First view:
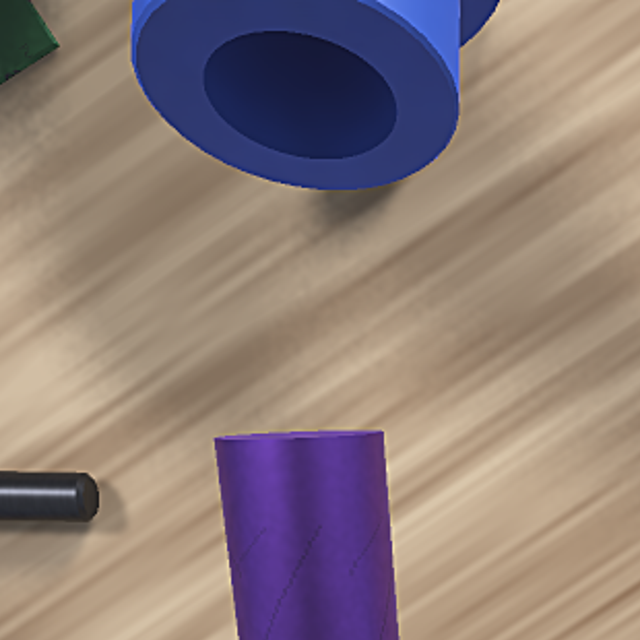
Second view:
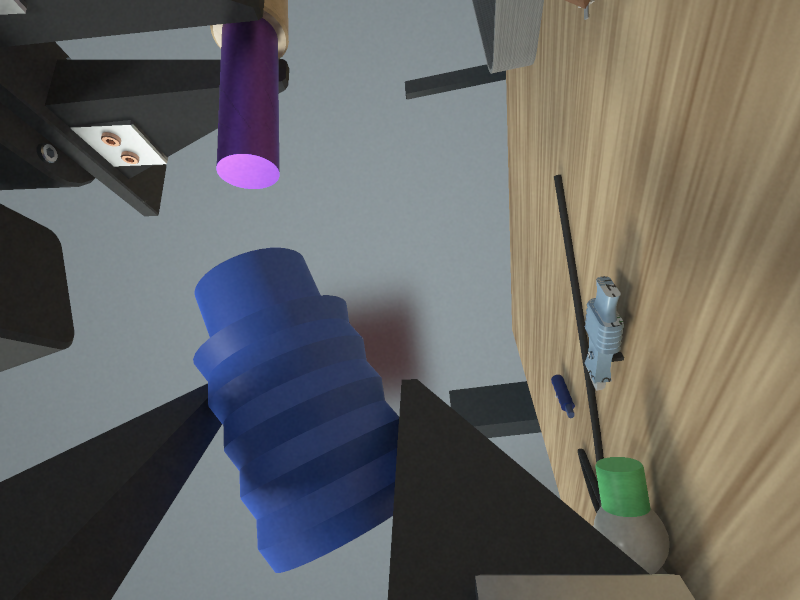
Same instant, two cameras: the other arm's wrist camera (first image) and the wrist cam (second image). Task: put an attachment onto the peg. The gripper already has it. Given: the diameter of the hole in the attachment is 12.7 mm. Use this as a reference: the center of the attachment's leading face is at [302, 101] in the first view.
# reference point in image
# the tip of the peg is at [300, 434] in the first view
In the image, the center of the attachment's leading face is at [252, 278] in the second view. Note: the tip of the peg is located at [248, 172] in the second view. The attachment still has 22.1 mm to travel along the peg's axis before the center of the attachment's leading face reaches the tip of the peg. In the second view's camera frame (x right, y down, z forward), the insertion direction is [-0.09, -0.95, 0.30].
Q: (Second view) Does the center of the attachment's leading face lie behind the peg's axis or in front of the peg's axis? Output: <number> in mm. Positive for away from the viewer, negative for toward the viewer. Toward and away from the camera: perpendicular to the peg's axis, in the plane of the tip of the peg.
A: +2
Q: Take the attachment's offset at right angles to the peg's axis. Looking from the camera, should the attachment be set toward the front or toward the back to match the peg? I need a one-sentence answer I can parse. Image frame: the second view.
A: It should be set toward the front.
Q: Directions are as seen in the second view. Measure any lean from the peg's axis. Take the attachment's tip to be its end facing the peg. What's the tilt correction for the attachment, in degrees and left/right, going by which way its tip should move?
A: 20° right
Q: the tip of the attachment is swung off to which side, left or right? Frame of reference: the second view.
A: left
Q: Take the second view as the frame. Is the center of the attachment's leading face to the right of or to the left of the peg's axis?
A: right
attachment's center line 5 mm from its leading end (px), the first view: [304, 33]
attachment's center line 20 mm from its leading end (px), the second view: [290, 371]
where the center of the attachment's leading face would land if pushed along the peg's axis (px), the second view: [253, 179]
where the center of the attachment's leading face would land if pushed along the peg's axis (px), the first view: [332, 433]
